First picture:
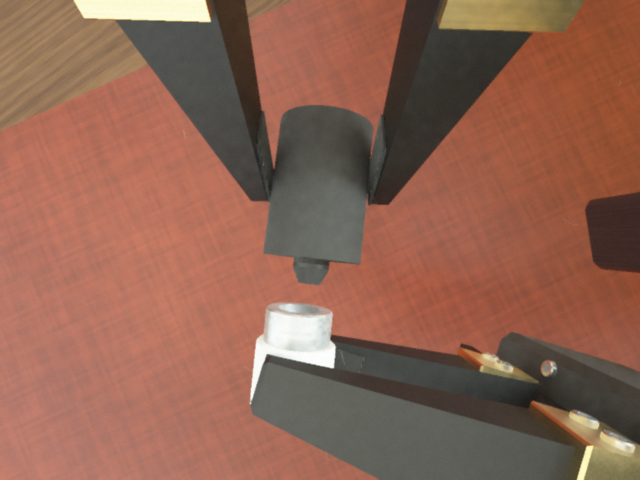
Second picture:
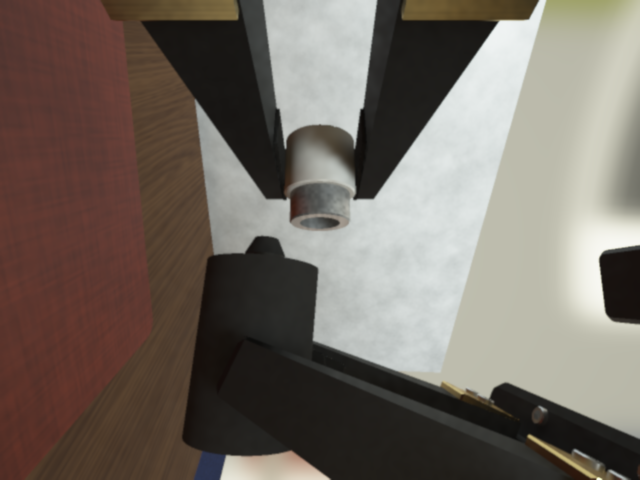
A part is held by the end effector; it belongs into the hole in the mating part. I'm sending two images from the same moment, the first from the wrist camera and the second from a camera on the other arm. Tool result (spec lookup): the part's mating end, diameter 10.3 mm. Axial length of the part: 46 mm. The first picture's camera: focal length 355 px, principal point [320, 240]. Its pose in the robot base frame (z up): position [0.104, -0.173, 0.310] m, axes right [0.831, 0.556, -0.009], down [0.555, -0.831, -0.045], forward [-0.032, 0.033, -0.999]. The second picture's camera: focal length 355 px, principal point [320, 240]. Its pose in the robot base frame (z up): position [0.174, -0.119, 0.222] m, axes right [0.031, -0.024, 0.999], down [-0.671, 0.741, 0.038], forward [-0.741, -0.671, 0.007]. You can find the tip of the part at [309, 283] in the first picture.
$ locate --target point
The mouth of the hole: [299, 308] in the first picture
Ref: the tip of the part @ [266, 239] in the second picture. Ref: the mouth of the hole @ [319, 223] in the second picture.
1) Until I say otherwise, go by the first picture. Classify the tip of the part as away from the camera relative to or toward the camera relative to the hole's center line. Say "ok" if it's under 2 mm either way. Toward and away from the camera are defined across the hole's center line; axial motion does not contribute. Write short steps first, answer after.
The first picture: tip at [309, 283], hole at [299, 308]
The second picture: tip at [266, 239], hole at [319, 223]
Let g be the gap along the axis, d the offset away from the first picture's camera, and s the offset to the right in the first picture
s ≈ 1.7 mm
In the first picture it looks 7.2 mm out along the axis: 0.98 g + 0.19 d = 7.2
In the second picture it looks -13.8 mm across the axis (right is positive): -1.0 d - 0.02 s = -13.8
Solving: g = 4.7 mm, d = 13.8 mm
Final answer: Away

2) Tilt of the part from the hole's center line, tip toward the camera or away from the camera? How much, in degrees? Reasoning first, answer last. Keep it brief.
Tip at [309, 283]
30 mm back along its center line: [320, 180]
If it were straight, that would be at [319, 179]
The difference has a component of 1.2 px away from the camera
At about 0.61 px/mm, that's 1.2 / 0.61 = 2.0 mm
Its rear end leans asin(2.0 / 30) = 4° that way, so its tip points toward the camera
Final answer: Toward, 4°

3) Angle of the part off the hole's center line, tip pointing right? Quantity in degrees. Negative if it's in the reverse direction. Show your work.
Tip at [309, 283]
30 mm back along its center line: [320, 180]
If it were straight, that would be at [319, 179]
The difference has a component of 1.2 px right
At about 3.46 px/mm, that's 1.2 / 3.46 = 0.3 mm
Its rear end leans asin(0.3 / 30) = 1° that way, so its tip points left
Final answer: -1

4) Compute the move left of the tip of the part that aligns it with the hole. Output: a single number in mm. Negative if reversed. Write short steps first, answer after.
Tip at [309, 283], hole at [299, 308]
Gap along the axis ≈ 4.7 mm
Pushed straight in, it lands at [307, 300]
Its miss has a component of 6.6 px right
Scale that way ≈ 3.76 px/mm
Offset = 6.6 / 3.76 = 1.8 mm
Final answer: 1.8
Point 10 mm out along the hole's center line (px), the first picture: [304, 268]
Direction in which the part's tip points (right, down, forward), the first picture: [-0.11, 0.99, -0.08]
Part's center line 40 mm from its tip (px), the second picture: [248, 405]
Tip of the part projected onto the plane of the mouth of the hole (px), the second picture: [267, 221]

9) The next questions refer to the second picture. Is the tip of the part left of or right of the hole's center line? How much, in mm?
Left, 13.9 mm

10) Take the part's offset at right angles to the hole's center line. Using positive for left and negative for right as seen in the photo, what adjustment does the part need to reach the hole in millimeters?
-13.9 mm
